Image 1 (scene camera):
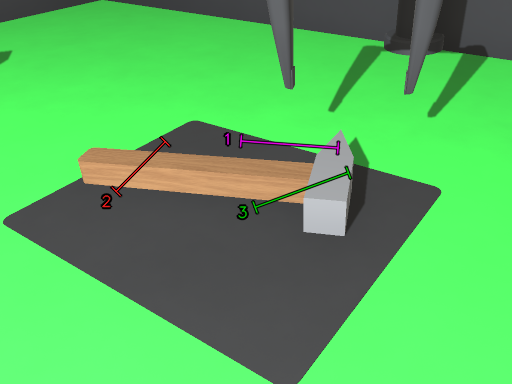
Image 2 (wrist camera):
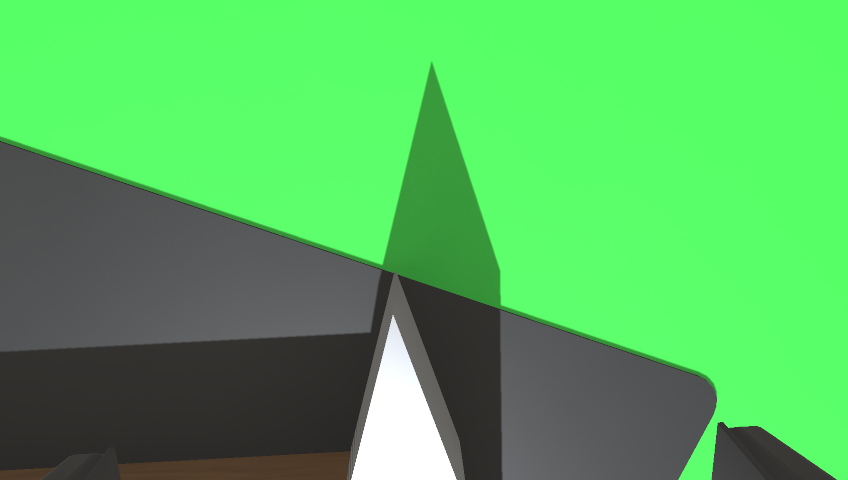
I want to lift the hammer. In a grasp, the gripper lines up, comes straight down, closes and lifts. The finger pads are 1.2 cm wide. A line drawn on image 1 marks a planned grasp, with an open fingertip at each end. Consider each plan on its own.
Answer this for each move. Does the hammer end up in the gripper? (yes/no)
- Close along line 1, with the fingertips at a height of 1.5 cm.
no
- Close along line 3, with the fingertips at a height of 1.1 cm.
no
